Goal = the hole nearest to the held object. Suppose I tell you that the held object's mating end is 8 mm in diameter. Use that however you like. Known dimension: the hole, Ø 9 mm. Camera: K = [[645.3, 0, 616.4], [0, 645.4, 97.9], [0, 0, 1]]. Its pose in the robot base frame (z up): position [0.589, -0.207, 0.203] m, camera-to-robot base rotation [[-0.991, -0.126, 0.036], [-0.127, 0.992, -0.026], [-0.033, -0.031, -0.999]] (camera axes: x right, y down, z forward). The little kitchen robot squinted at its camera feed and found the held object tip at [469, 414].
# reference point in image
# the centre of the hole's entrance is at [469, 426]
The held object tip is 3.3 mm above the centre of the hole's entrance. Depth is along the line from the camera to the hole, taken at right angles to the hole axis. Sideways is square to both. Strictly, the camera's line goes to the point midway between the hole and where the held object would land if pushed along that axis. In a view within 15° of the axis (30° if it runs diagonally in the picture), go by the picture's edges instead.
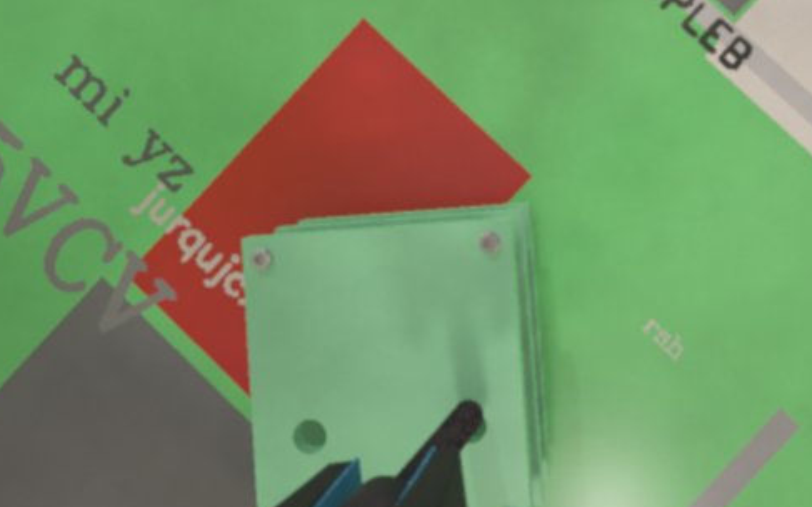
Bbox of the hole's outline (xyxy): [452, 408, 486, 443]
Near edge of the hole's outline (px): [478, 411]
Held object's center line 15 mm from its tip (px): [445, 444]
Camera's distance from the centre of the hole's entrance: 19.1 cm
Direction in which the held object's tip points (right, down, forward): [0.15, 0.01, 0.99]
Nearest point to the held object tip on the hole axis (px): [466, 432]
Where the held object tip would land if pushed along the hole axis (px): [473, 408]

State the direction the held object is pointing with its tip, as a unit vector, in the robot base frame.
[-0.12, -0.03, -0.99]

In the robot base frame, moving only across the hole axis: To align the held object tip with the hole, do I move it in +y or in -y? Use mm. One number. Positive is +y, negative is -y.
4.7

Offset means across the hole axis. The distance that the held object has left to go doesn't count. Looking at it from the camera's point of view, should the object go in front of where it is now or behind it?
behind

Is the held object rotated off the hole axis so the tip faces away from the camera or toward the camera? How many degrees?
Toward, 4°

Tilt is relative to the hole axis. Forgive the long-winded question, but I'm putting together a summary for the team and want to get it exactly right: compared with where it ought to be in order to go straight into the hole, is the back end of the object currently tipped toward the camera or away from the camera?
Away

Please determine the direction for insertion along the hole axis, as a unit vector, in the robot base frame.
[0.00, 0.00, -1.00]

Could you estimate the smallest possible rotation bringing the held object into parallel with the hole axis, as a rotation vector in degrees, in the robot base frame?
[2, -7, 0]
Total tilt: 7°
